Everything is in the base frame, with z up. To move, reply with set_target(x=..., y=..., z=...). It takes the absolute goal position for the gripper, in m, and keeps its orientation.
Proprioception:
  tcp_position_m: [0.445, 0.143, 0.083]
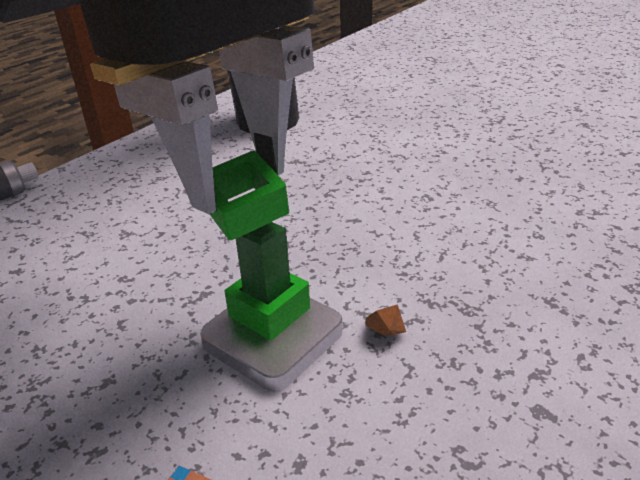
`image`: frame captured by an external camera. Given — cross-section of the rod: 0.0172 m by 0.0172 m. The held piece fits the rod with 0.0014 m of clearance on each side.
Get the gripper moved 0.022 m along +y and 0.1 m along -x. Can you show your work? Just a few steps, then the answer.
Now at [0.445, 0.143, 0.083]
Move by [-0.100, 0.022, 0.000]
x: 0.445 - 0.100 = 0.345
y: 0.143 + 0.022 = 0.165
z: 0.083 + 0.000 = 0.083
=> set_target(x=0.345, y=0.165, z=0.083)
